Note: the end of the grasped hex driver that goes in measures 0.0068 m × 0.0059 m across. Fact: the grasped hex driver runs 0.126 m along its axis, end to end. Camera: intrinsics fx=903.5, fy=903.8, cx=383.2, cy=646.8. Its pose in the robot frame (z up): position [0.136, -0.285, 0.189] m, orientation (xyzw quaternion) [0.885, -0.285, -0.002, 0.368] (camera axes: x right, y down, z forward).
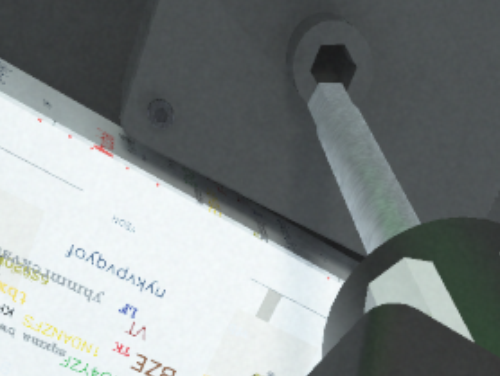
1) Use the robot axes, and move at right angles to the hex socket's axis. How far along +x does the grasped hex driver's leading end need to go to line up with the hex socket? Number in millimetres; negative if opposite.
3
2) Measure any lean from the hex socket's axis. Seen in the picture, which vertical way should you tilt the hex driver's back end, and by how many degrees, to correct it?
Up, 5°
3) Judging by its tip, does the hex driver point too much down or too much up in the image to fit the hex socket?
up
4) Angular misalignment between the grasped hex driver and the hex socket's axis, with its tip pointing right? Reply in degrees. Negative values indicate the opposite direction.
1
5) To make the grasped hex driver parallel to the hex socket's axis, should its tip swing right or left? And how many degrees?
1 degree left
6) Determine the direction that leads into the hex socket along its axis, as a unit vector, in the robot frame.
[0.00, 0.00, -1.00]
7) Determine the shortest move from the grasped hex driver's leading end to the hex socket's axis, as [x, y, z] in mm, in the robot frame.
[3.2, 2.4, 0.0]
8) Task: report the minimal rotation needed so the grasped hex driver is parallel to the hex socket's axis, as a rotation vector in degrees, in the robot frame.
[-4, 3, 0]
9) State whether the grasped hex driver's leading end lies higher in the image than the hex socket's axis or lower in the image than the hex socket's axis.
lower
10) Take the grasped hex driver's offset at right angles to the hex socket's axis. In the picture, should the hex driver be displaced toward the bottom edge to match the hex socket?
No
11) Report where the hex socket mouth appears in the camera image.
(333, 69)
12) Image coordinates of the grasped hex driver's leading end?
(329, 104)
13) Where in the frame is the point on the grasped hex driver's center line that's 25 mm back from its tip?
(357, 163)
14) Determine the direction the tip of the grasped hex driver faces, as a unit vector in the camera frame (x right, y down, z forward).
[-0.19, -0.71, 0.67]
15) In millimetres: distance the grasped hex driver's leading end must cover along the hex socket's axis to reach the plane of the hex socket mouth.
Hard to tell from nearly end-on: probably 1 to 18 mm. A side view would settle it.
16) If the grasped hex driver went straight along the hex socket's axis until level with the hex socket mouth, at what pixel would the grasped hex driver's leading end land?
(324, 98)
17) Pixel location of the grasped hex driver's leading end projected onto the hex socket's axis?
(338, 74)
